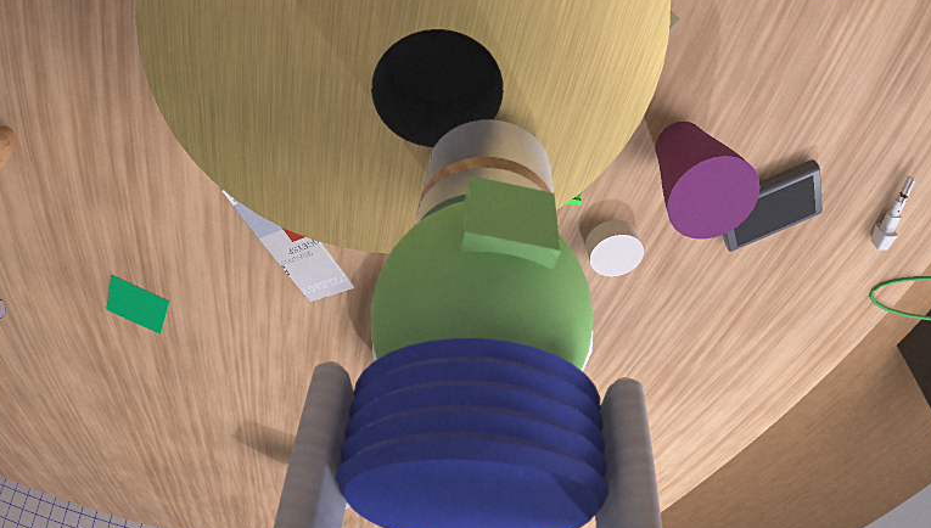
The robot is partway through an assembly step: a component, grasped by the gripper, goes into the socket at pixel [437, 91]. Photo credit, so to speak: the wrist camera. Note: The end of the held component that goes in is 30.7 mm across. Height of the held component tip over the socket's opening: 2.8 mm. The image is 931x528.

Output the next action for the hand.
Tilt the component's back end 5 degrees right, pivoting on its tip. Move the component 11.7 mm left and 21.2 mm towards the camera. Then slide it straight in.

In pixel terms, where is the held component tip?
[489, 170]

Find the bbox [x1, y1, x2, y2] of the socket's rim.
[371, 29, 503, 147]

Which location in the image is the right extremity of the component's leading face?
[547, 171]

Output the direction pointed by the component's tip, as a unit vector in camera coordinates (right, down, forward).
[0.06, -0.70, 0.71]

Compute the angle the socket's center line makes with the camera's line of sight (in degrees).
24 degrees

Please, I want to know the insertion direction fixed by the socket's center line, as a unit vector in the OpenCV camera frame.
[-0.03, -0.69, 0.73]

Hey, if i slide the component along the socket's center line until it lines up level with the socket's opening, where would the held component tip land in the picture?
[488, 164]
